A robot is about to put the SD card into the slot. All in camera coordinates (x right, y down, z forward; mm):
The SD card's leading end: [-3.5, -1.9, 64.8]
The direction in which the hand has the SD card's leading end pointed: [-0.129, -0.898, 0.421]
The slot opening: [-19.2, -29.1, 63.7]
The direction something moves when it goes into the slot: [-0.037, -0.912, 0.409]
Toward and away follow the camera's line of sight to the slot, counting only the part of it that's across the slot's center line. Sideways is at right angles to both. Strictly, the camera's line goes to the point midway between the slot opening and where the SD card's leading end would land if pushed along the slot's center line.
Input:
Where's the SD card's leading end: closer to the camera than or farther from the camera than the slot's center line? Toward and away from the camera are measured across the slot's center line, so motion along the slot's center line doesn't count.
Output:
Farther
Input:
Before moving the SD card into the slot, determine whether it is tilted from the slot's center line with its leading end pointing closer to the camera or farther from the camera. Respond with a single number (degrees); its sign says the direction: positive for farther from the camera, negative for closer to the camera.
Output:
1.9
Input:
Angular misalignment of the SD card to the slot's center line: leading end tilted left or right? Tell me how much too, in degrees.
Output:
5.0 degrees left
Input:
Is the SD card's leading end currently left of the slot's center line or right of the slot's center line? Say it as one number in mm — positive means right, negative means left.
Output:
16.7
